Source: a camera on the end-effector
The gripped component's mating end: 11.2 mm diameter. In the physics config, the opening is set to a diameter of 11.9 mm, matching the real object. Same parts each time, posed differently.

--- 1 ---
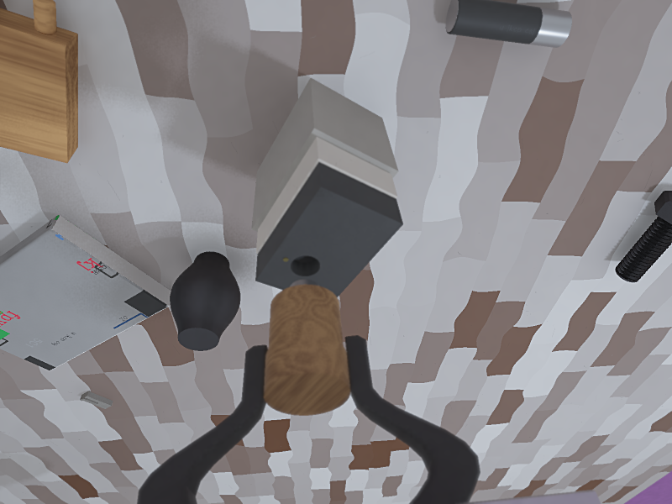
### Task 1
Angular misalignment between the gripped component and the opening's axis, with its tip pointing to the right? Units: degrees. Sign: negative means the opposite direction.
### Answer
0

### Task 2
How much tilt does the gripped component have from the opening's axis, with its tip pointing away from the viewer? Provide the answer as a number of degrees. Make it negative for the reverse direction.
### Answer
0

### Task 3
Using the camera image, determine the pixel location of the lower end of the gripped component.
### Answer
(304, 289)

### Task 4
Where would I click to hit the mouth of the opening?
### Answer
(305, 266)

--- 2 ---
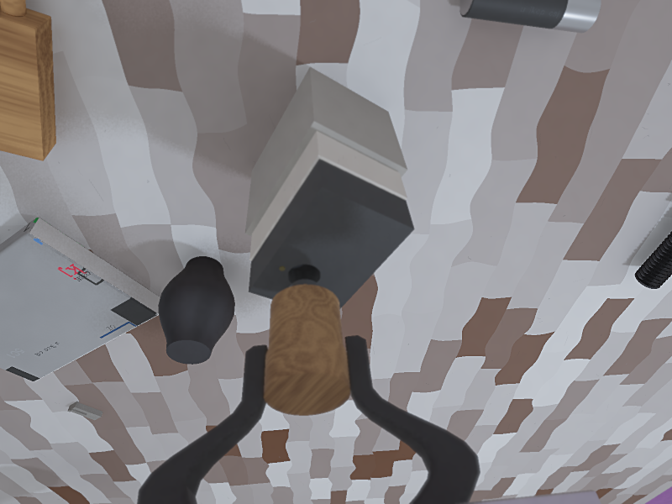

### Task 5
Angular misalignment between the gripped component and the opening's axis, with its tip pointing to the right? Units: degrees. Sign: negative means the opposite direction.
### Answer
0

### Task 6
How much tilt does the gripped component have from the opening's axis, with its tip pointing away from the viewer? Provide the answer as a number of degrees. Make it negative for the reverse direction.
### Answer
0

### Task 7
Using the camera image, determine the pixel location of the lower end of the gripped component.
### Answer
(304, 289)

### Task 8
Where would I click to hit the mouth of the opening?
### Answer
(304, 275)

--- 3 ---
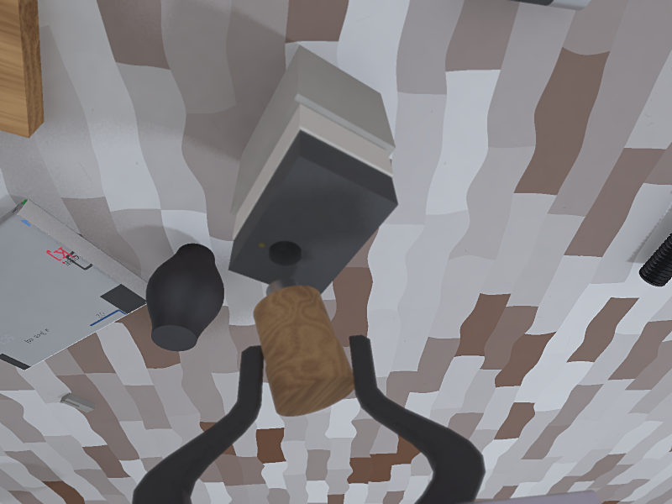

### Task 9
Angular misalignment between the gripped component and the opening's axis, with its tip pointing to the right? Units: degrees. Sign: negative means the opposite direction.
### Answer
-18

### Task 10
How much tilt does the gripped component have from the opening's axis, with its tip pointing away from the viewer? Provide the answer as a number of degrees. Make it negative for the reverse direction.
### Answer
-7

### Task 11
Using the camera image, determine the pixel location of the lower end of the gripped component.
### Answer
(281, 287)

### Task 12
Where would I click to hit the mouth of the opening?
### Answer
(285, 253)

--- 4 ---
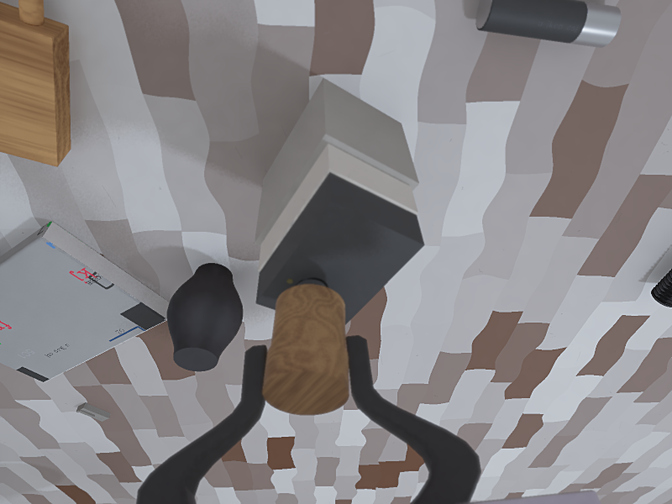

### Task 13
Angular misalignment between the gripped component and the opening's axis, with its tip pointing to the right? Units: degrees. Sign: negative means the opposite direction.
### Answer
+2

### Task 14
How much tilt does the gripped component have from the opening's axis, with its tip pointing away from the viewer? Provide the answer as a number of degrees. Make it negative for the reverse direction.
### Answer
0

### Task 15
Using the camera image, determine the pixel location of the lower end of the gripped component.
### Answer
(311, 289)

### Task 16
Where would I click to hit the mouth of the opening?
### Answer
(312, 288)

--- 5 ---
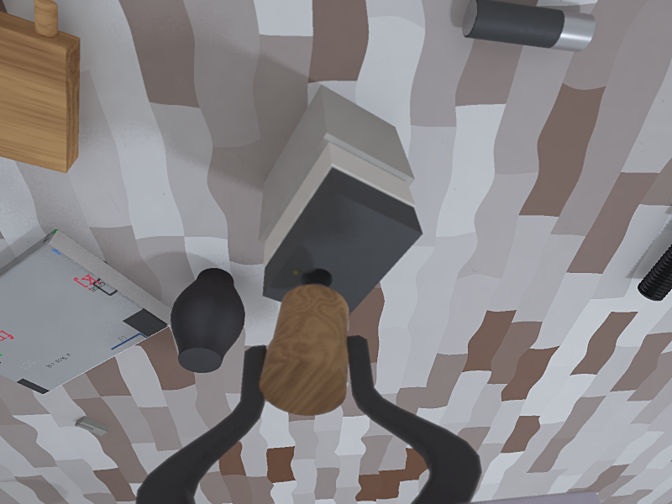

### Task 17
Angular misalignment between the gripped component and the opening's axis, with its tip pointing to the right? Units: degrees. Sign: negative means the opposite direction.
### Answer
+8

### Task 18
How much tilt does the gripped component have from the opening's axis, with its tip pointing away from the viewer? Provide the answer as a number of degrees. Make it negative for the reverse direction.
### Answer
+5

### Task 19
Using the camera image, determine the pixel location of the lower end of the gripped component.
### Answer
(317, 294)

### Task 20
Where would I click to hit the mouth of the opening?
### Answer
(316, 279)

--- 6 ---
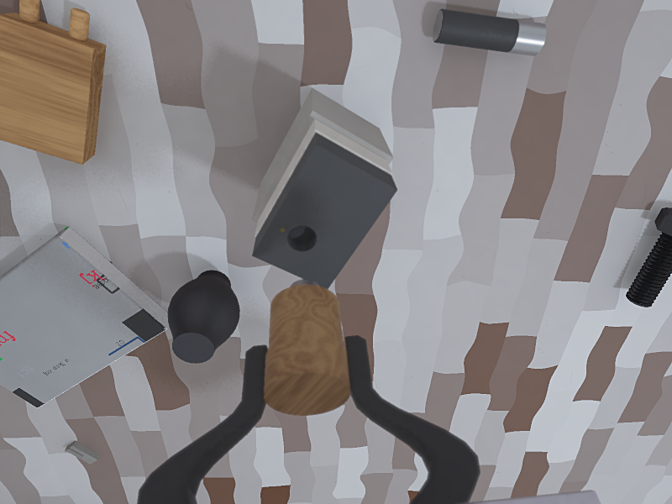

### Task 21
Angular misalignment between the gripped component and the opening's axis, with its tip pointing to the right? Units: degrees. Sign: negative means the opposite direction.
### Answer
-2

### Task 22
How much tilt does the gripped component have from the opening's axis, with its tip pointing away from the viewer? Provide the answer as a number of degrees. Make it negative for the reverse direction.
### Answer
-13

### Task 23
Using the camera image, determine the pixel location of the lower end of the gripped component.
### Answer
(304, 289)

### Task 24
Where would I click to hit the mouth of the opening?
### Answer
(302, 238)

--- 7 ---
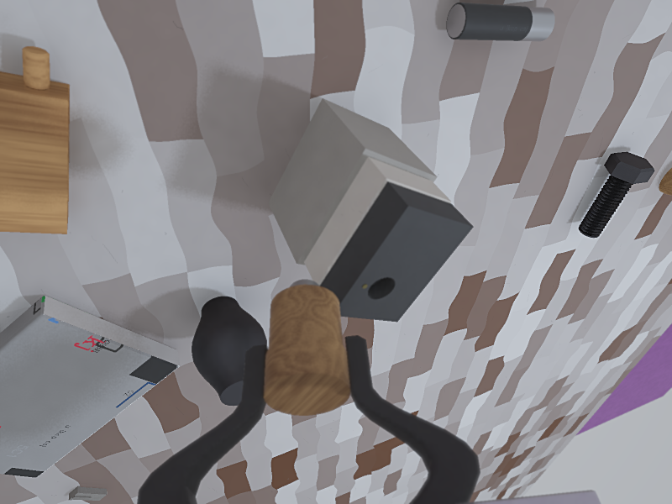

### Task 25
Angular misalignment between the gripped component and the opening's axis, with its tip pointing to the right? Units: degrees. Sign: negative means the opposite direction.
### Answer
+17

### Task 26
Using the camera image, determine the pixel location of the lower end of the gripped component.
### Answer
(304, 289)

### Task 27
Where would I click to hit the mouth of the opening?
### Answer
(381, 288)
